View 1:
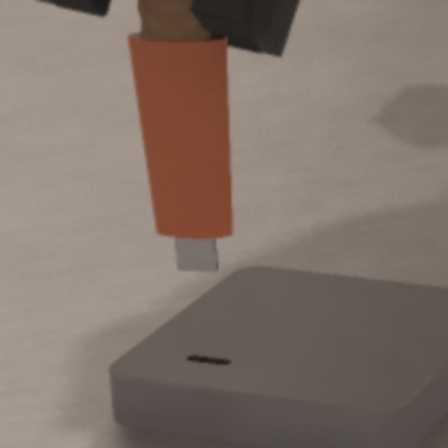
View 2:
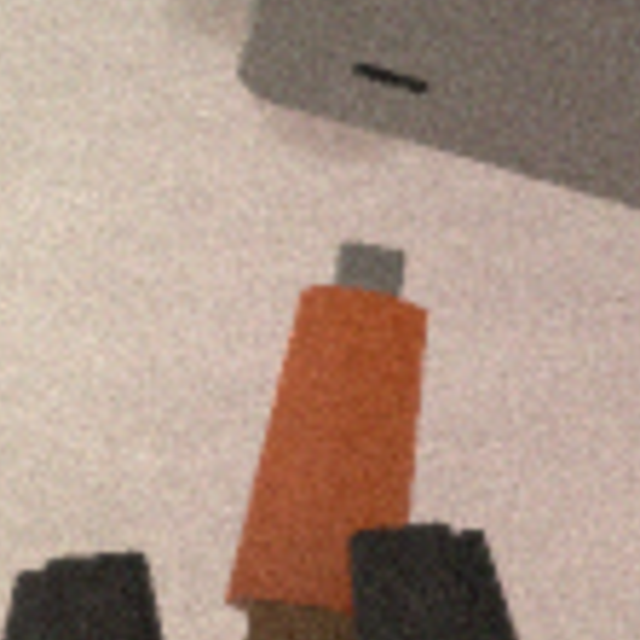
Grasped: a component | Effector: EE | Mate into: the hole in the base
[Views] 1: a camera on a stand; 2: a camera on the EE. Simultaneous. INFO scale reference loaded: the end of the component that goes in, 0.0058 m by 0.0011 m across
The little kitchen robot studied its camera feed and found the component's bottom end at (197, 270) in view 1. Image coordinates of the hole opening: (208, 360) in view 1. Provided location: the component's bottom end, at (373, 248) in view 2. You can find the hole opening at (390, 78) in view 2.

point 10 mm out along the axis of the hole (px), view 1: (202, 293)
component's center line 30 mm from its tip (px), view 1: (178, 52)
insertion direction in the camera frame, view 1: [0.02, 0.92, 0.39]
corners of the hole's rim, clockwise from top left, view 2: (358, 63), (427, 83), (422, 93), (353, 73)
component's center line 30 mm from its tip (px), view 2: (316, 589)
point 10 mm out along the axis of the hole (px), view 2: (374, 173)
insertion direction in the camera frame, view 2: [0.16, -0.88, 0.44]
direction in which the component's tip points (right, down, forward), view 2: [0.16, -0.88, 0.44]
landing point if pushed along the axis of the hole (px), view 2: (396, 105)
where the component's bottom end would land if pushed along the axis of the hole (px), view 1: (207, 371)
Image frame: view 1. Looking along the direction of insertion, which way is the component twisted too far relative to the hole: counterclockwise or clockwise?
counterclockwise
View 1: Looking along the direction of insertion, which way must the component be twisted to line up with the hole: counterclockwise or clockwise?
clockwise
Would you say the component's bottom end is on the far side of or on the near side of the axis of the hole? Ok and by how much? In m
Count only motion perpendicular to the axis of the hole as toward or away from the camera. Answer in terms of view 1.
near side, 0.0037 m
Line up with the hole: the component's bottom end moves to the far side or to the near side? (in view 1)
far side
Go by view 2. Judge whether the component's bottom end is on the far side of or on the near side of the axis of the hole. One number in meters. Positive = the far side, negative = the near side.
0.0036
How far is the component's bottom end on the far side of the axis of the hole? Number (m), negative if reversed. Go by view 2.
0.0036
